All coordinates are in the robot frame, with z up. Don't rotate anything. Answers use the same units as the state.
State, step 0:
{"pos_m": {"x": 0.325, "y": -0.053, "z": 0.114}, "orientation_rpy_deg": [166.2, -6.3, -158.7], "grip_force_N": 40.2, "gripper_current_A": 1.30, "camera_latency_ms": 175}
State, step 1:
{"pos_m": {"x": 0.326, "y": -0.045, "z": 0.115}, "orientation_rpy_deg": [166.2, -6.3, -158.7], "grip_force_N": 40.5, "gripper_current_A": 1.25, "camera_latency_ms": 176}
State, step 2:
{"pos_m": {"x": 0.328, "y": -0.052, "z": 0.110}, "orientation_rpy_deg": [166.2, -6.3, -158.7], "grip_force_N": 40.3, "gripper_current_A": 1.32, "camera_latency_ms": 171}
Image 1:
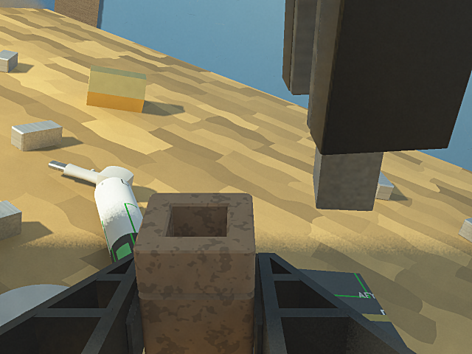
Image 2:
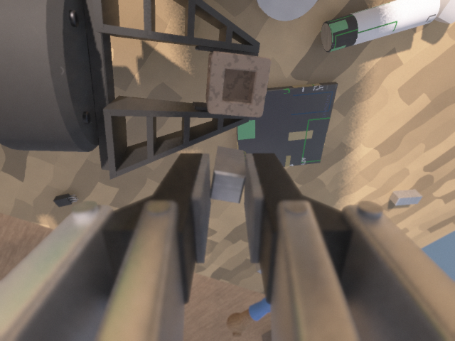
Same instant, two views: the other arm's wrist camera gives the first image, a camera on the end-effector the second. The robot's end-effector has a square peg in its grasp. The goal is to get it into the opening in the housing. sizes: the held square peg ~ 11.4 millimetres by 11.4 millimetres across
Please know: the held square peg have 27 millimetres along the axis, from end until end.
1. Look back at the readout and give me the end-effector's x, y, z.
{"x": 0.328, "y": -0.052, "z": 0.110}

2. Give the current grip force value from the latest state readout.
40.3 N

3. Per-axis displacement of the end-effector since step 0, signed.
{"x": 0.003, "y": 0.001, "z": -0.004}

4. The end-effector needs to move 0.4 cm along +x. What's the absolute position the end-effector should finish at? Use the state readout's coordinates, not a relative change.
{"x": 0.332, "y": -0.052, "z": 0.110}
